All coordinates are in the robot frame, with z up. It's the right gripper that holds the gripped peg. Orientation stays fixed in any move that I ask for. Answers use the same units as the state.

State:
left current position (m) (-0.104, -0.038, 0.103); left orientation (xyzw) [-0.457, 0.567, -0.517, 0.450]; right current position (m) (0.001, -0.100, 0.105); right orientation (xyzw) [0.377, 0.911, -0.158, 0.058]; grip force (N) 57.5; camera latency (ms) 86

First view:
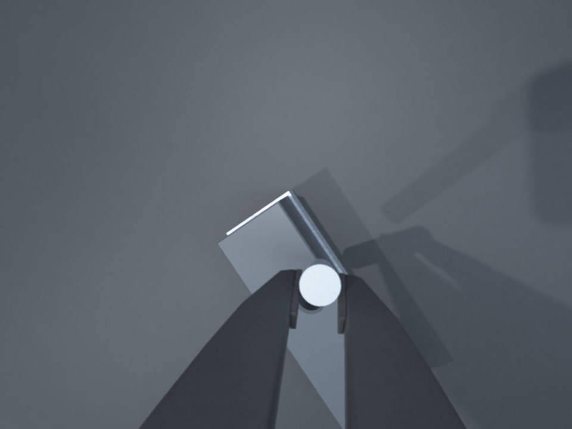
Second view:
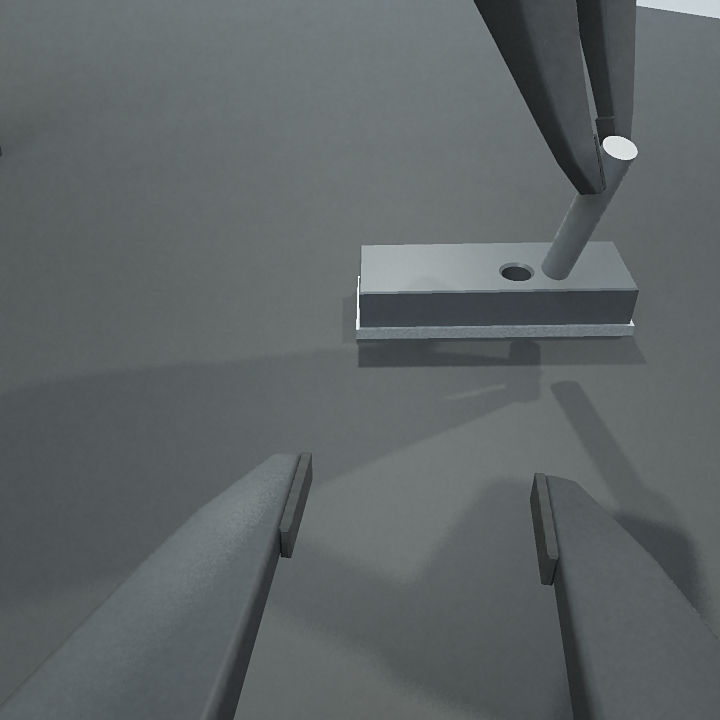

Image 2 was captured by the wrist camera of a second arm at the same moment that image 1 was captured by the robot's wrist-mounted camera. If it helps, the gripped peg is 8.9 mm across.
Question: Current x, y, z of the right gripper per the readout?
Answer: (0.001, -0.100, 0.105)
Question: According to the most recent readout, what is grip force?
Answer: 57.5 N
